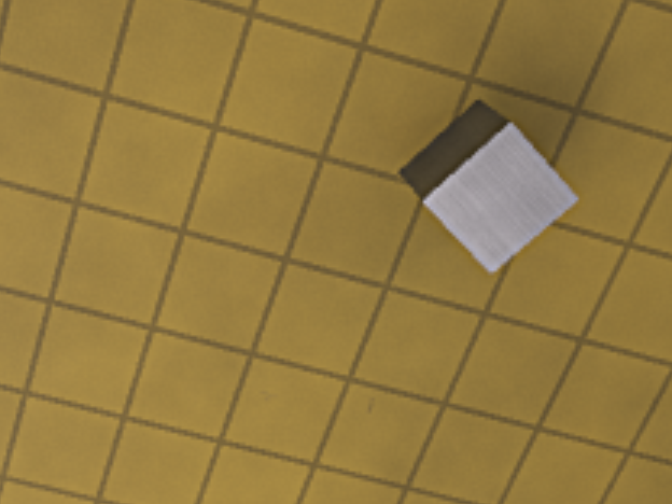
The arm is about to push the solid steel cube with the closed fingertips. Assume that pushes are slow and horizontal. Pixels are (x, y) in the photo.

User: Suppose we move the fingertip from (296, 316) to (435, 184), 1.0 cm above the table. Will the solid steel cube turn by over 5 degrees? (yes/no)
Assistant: yes
